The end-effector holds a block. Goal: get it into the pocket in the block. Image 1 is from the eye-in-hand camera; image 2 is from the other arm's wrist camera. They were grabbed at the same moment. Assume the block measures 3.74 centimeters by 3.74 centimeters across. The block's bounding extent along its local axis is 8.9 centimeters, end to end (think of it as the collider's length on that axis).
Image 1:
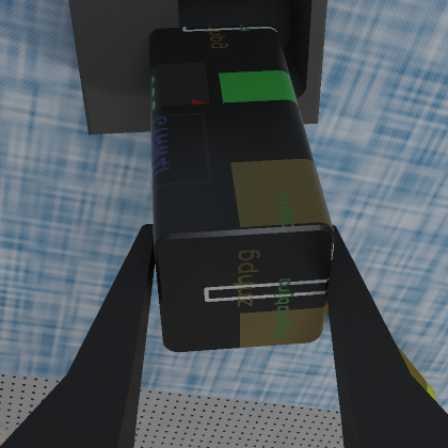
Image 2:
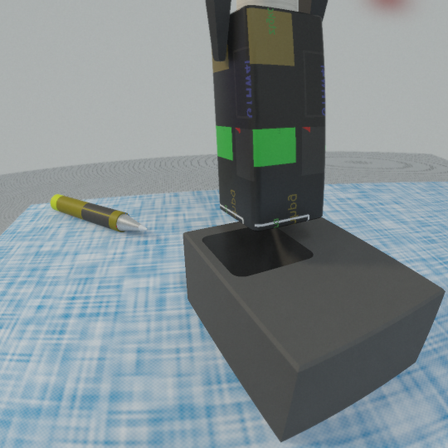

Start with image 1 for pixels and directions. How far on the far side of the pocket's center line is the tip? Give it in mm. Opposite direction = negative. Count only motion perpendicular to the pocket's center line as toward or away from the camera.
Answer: 4
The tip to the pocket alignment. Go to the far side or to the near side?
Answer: Near side
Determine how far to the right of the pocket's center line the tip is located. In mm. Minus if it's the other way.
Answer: -12
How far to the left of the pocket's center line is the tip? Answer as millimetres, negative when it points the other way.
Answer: 12
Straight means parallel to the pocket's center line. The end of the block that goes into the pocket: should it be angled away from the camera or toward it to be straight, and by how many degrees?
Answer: Away from the camera, 4°
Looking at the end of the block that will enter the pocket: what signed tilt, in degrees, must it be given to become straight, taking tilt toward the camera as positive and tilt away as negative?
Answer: -4°
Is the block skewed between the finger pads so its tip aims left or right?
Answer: Left
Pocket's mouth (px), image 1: (245,44)
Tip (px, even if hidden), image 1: (214,82)
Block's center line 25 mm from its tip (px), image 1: (221,129)
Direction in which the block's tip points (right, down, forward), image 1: [-0.10, -0.69, 0.72]
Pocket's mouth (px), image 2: (256,246)
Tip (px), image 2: (269,212)
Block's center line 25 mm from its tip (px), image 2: (269,160)
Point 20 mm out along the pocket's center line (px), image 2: (257,205)
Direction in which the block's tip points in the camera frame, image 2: [0.06, 0.93, 0.36]
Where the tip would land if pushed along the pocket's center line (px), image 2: (268,236)
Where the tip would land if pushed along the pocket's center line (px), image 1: (211,63)
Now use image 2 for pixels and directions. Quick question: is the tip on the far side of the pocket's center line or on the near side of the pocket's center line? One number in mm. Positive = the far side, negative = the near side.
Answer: 11
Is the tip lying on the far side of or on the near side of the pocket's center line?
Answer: Far side
